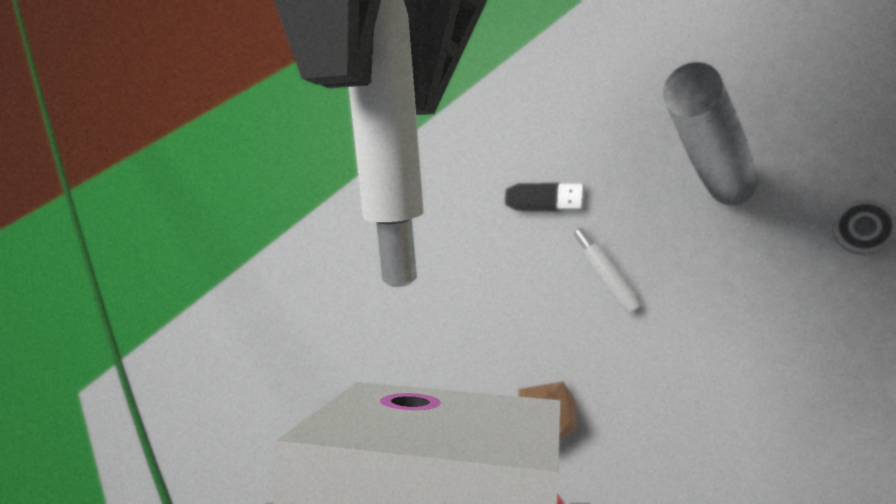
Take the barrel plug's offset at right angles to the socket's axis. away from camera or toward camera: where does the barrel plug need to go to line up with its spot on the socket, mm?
toward camera, 3.6 mm
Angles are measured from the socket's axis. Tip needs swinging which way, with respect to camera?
Toward the camera.
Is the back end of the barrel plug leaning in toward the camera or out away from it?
toward
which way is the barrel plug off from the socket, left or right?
left
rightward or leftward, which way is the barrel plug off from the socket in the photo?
leftward
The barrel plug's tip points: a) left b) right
b
